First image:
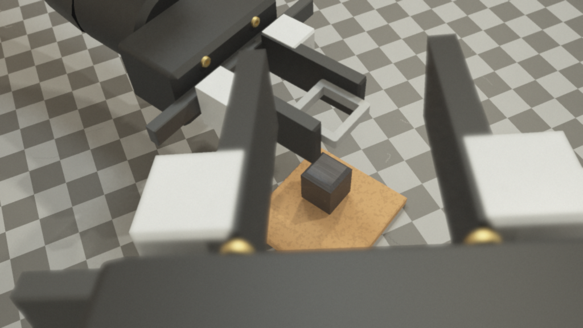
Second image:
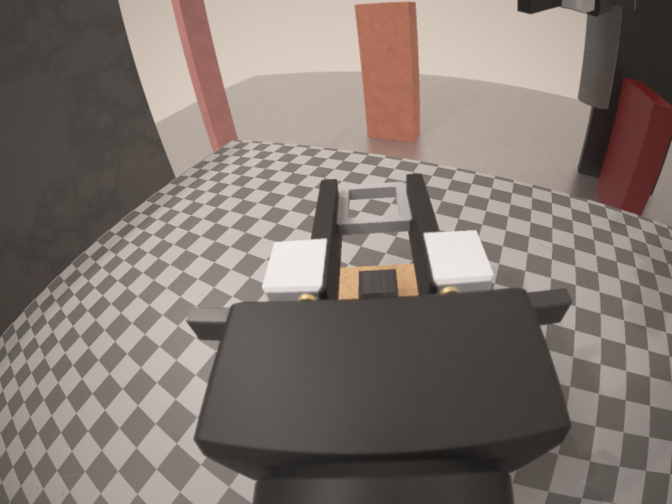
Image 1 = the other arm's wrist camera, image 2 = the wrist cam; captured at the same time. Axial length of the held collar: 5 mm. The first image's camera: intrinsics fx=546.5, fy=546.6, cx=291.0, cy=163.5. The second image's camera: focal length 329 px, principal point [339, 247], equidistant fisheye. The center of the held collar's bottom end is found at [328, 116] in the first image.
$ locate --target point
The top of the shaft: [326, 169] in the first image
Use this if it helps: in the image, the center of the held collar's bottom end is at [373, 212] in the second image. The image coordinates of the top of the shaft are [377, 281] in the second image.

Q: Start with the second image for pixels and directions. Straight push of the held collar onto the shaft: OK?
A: Yes. It's lined up and straight, so slide it straight on.
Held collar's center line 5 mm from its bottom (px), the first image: [328, 109]
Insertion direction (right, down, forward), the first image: [0.03, 0.60, 0.80]
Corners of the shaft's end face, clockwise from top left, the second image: [362, 270], [392, 269], [394, 292], [362, 293]
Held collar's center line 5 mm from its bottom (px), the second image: [373, 201]
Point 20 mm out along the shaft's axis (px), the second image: [376, 249]
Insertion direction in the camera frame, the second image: [0.12, 0.74, 0.66]
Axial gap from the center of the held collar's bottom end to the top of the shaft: 39.8 mm
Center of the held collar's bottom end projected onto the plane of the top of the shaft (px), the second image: [377, 280]
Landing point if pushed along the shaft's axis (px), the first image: [326, 169]
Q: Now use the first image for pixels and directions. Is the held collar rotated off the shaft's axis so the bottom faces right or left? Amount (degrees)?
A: 0°
